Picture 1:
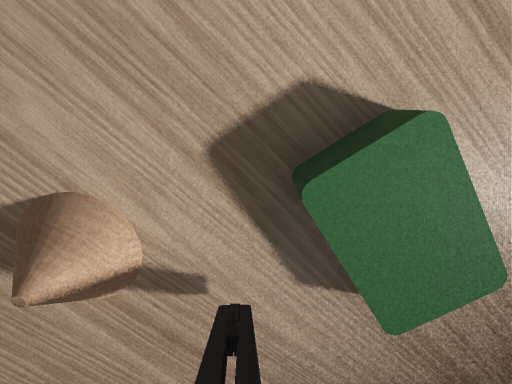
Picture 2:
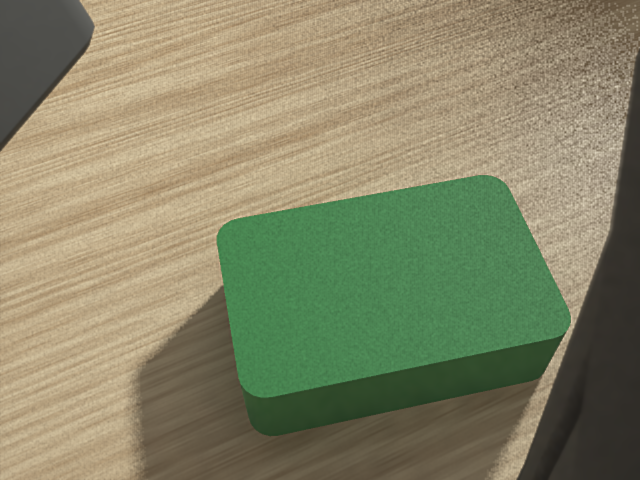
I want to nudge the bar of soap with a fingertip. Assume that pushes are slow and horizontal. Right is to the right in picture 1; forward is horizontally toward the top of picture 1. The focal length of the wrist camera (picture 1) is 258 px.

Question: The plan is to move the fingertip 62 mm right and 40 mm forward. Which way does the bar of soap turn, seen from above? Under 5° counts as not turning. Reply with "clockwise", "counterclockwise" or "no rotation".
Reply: no rotation
